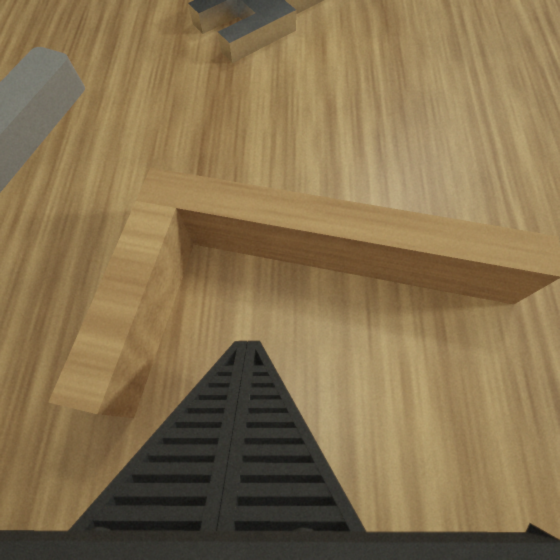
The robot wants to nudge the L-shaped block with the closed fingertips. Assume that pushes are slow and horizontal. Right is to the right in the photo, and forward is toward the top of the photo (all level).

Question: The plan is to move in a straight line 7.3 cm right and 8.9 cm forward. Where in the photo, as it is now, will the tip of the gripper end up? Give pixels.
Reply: (409, 167)

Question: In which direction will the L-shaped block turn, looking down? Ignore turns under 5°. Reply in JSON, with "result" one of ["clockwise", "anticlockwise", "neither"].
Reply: {"result": "anticlockwise"}

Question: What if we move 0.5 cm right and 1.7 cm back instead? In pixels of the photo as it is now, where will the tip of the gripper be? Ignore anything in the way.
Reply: (261, 404)

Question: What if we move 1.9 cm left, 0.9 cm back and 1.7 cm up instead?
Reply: (184, 377)

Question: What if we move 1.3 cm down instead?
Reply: (251, 364)

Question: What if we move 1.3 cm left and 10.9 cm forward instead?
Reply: (230, 137)

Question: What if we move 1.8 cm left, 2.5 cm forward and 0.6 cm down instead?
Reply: (209, 303)
